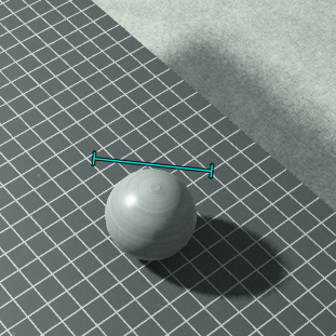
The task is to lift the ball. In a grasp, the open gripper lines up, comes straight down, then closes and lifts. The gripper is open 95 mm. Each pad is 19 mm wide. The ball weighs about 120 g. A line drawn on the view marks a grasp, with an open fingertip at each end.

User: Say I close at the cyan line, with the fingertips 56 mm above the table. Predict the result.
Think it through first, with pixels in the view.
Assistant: Open fingertips: (94, 158) and (211, 171)
Way in: clear.
The fingers overlap it by 6 mm from their tips.
They meet a corner or a slope.
That's too steep for friction to hold.
Answer: It slips out as the fingers close.
